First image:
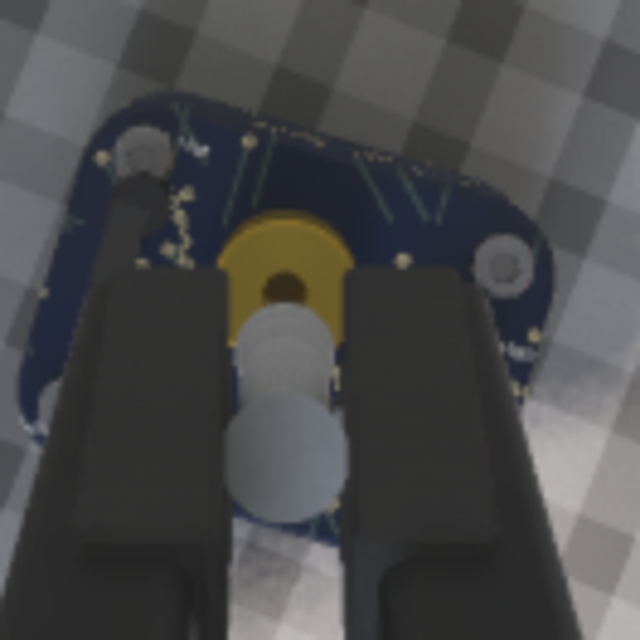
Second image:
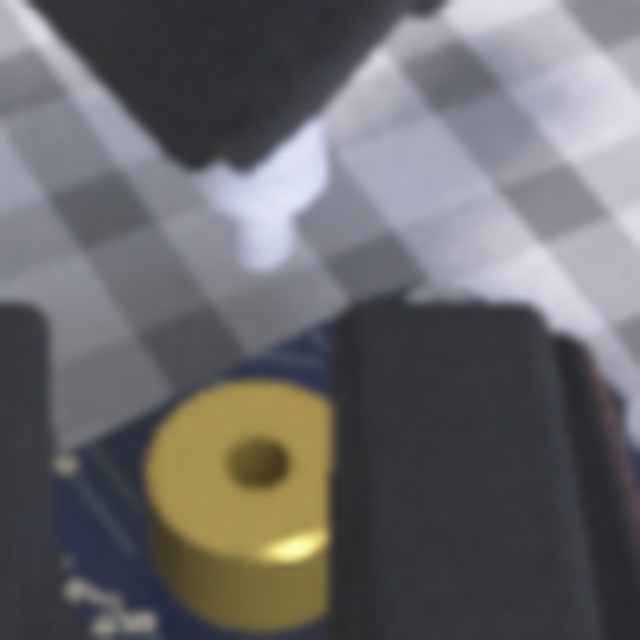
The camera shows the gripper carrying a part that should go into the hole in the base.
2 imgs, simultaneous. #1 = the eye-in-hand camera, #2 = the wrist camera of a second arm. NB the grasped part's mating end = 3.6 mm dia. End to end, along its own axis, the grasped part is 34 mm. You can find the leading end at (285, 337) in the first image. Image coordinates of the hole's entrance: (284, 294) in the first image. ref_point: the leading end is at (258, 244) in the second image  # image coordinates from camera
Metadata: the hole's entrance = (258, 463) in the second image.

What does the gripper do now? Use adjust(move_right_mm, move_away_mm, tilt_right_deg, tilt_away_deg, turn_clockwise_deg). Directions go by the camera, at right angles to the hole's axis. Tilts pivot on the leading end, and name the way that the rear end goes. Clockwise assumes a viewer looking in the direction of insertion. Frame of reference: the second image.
adjust(0.0, 0.0, 0, 0, 0)
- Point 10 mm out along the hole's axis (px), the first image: (284, 316)
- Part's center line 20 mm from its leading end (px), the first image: (284, 399)
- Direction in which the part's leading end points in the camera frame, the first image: [0.00, 0.04, 1.00]
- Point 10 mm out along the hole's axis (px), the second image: (258, 348)
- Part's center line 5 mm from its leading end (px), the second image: (258, 180)
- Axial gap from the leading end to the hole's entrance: 0.0185 m
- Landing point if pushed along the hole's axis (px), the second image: (258, 463)
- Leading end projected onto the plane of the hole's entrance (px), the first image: (284, 294)
